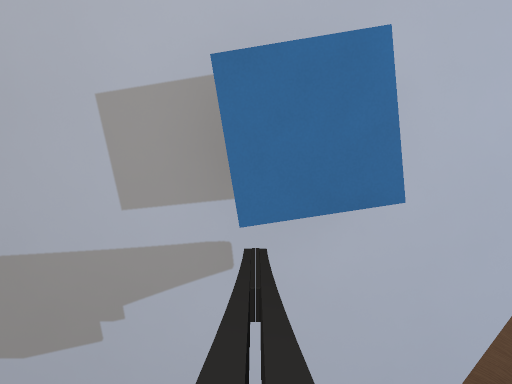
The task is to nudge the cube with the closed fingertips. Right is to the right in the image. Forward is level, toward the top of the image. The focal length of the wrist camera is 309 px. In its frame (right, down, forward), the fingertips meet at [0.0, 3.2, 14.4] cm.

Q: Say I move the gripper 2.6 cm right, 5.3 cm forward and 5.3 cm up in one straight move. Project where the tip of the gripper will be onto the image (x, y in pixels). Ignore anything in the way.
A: [351, 150]

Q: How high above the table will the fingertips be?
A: 6.8 cm

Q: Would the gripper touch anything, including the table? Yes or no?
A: Yes

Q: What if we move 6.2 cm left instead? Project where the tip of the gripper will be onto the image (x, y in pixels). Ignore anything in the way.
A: [122, 261]

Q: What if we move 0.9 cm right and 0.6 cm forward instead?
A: [275, 250]

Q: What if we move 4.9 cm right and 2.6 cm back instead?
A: [356, 312]

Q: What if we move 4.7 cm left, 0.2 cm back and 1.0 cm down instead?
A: [161, 256]
